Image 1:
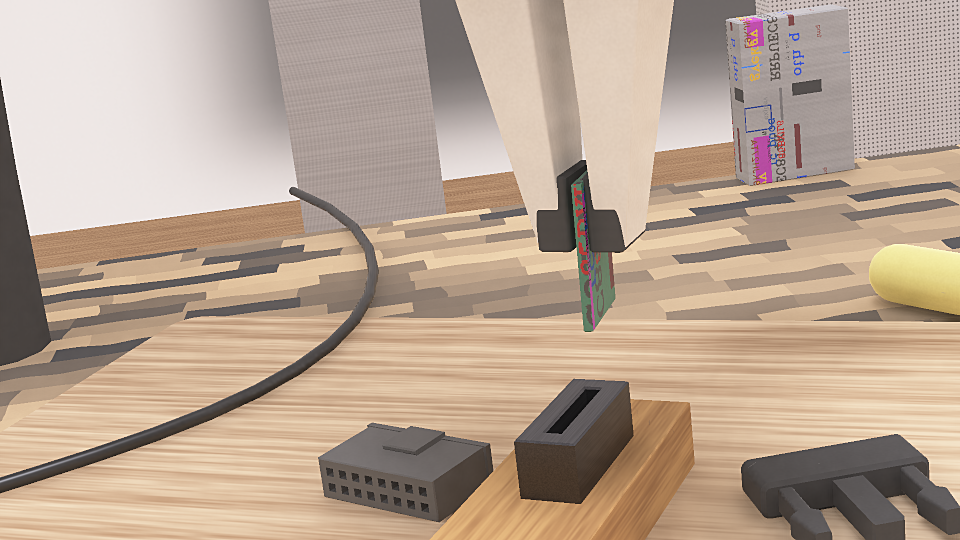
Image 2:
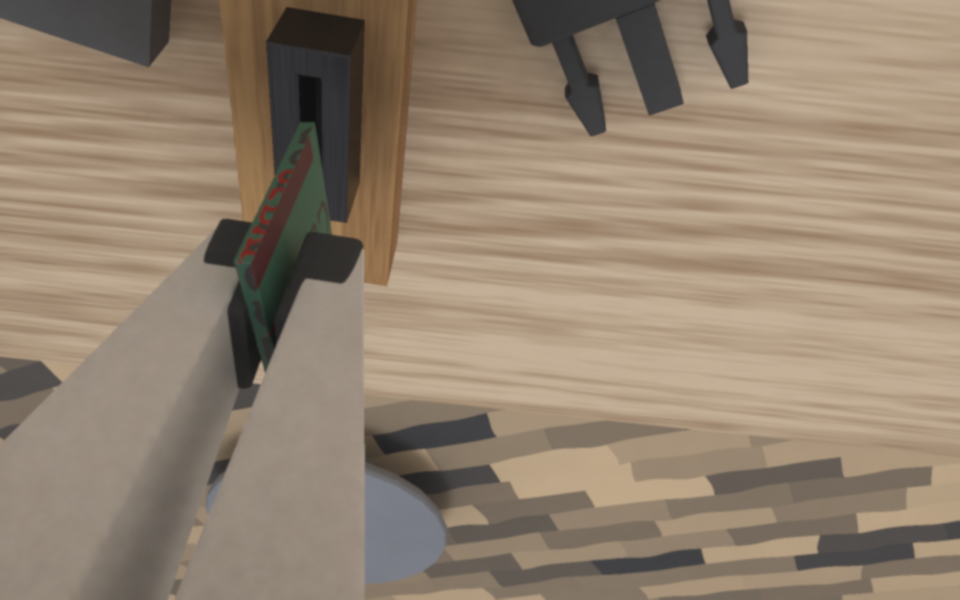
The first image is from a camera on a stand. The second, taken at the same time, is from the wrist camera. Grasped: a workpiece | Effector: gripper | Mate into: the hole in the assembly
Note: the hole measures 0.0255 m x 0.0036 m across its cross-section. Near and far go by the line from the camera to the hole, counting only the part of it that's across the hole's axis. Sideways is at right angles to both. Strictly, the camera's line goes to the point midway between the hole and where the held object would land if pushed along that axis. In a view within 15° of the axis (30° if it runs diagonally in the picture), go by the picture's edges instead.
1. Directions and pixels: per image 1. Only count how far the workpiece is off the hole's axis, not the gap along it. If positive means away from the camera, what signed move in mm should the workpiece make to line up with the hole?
-2.8 mm
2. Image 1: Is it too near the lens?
No
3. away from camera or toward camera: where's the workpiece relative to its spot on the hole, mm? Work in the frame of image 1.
away from camera, 2.8 mm
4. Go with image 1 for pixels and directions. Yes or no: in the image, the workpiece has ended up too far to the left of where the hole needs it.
No
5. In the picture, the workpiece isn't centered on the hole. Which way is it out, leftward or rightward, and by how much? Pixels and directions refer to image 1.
Rightward, 8.0 mm
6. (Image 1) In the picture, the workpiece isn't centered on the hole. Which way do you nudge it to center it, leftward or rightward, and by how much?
Leftward, 8.0 mm
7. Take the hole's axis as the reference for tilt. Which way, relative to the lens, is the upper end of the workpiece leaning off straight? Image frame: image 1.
Away from the lens
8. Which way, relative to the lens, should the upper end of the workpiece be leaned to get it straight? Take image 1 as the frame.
Toward the lens
